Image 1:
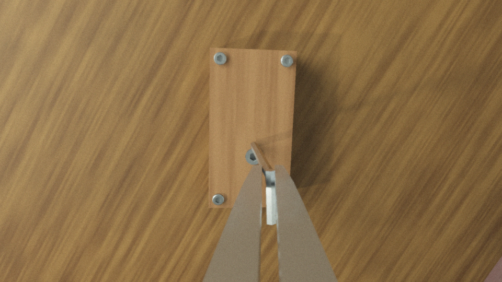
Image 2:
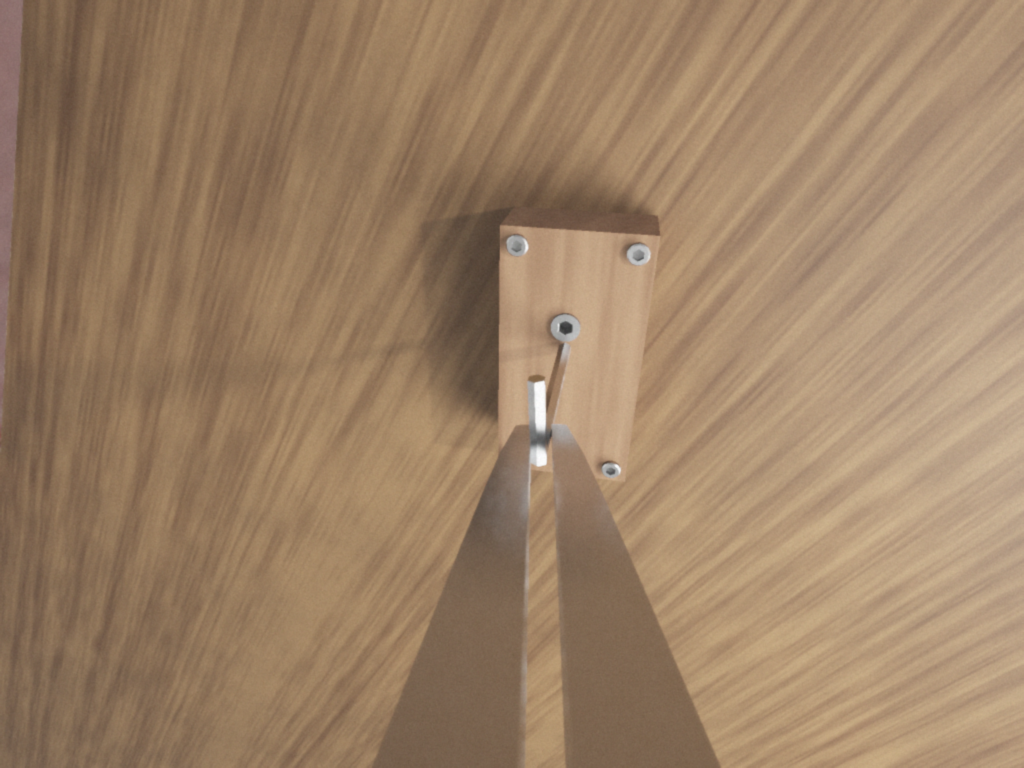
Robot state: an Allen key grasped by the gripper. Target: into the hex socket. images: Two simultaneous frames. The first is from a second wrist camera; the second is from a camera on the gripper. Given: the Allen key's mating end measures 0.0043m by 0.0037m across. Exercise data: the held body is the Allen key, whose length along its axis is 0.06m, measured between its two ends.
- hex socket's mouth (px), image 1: (253, 156)
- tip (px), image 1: (253, 145)
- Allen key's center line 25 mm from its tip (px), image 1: (259, 155)
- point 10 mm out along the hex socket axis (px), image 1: (255, 161)
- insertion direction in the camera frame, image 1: [-0.10, -0.20, 0.98]
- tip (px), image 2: (564, 348)
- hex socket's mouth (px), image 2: (565, 328)
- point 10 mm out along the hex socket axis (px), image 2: (561, 341)
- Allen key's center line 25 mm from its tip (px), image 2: (555, 385)
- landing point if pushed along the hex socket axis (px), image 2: (565, 347)
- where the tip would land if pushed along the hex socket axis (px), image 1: (253, 144)
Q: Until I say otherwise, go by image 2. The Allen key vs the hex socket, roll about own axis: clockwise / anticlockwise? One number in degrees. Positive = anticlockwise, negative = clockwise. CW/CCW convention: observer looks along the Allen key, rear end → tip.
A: 3.7
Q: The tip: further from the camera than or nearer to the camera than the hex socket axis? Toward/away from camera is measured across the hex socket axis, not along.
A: further
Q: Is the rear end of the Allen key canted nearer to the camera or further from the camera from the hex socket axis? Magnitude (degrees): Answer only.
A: 0.0 degrees
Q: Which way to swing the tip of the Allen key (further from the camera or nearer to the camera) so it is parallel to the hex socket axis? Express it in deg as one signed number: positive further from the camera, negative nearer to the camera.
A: 0.0
